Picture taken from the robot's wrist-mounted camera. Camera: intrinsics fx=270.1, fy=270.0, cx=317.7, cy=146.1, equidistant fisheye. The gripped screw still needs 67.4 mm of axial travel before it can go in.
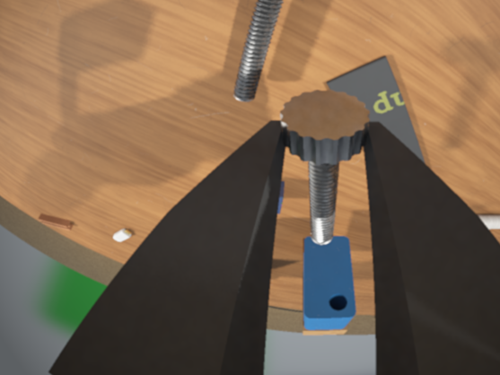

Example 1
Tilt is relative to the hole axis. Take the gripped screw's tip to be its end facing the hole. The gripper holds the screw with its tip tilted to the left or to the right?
The tip is tilted to the right.
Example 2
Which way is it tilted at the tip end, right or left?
right
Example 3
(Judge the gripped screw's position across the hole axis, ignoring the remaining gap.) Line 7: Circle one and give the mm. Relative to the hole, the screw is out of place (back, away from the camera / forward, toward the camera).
Back, away from the camera, 14.1 mm
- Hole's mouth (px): (338, 302)
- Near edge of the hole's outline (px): (336, 310)
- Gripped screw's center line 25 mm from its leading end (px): (322, 207)
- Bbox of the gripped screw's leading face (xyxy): [311, 226, 332, 244]
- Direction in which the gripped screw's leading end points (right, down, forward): [0.00, 0.75, 0.66]
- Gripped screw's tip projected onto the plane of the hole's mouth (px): (316, 278)
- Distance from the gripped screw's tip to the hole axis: 24.0 mm
